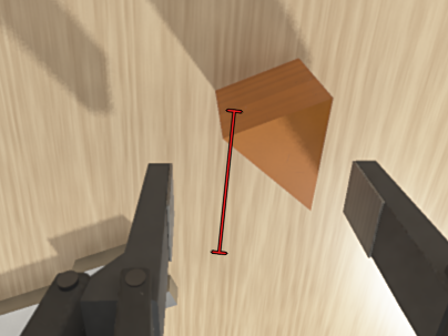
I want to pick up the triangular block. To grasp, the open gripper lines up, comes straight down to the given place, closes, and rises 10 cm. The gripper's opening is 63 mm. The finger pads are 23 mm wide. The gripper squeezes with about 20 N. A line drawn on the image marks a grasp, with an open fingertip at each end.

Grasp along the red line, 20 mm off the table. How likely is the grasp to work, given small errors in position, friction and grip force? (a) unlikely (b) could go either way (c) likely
a
